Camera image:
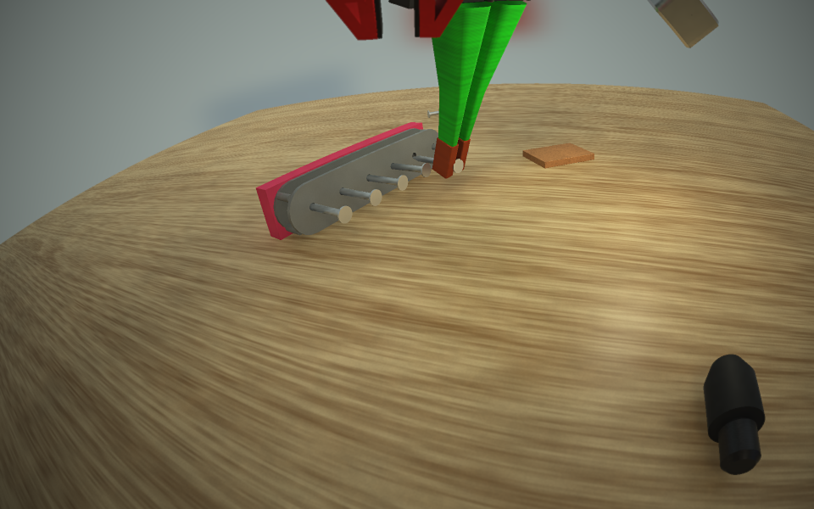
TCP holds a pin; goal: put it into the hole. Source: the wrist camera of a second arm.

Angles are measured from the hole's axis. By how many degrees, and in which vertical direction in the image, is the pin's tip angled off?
3° up
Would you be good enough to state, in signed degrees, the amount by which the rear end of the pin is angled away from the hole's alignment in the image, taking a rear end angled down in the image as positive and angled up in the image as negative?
+3°
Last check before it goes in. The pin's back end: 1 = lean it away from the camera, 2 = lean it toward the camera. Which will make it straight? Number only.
1
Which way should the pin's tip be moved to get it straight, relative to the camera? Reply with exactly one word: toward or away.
toward
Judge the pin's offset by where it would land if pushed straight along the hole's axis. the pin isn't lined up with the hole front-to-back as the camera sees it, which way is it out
forward, toward the camera
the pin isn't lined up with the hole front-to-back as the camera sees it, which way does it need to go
back, away from the camera
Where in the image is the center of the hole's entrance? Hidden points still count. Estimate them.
(414, 155)
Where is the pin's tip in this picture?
(413, 157)
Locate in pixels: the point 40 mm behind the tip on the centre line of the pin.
(451, 164)
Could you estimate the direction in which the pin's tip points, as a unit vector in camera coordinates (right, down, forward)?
[-0.64, -0.30, 0.71]
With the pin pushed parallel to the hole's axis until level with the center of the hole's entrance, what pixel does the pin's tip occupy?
(411, 157)
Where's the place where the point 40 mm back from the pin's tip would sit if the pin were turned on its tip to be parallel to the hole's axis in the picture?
(457, 162)
